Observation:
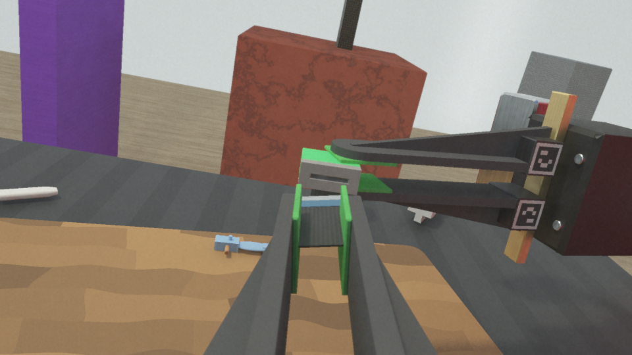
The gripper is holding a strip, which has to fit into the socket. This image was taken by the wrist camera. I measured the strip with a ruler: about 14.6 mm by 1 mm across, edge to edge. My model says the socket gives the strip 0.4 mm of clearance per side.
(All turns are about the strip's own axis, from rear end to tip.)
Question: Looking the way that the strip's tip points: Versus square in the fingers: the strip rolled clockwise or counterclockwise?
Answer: Counterclockwise
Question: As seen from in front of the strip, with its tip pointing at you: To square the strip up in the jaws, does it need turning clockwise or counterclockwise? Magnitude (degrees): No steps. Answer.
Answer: 4° counterclockwise
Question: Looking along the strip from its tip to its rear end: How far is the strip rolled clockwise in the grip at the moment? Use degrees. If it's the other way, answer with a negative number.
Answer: 4
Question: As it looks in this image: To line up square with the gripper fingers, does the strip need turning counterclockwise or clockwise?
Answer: Clockwise
